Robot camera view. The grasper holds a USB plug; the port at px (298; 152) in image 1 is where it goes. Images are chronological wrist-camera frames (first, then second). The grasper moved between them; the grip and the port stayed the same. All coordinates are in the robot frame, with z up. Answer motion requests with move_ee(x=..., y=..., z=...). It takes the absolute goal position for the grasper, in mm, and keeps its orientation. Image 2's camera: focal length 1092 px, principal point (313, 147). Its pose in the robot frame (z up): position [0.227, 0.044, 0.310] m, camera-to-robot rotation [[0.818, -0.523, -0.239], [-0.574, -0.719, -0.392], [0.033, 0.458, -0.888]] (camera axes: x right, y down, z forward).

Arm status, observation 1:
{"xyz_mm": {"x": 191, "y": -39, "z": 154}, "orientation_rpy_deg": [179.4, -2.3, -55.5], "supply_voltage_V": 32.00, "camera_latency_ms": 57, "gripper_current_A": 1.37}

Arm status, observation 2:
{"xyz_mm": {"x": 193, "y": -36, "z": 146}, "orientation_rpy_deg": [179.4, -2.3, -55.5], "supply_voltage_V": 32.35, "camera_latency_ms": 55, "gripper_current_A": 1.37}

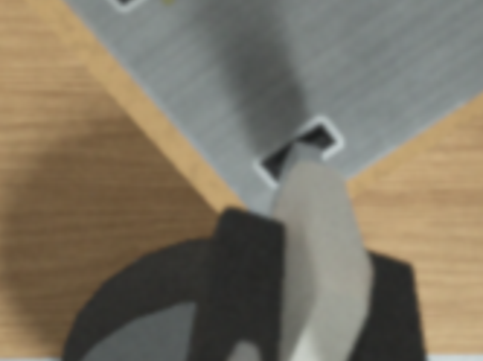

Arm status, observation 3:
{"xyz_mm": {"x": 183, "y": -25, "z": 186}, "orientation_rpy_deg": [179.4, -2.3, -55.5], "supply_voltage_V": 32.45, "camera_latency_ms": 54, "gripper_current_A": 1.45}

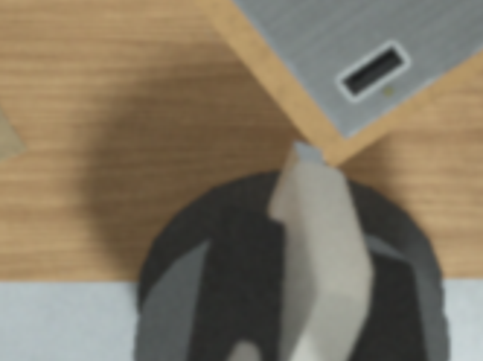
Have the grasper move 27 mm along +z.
move_ee(x=183, y=-25, z=213)
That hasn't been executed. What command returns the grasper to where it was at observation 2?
move_ee(x=193, y=-36, z=146)
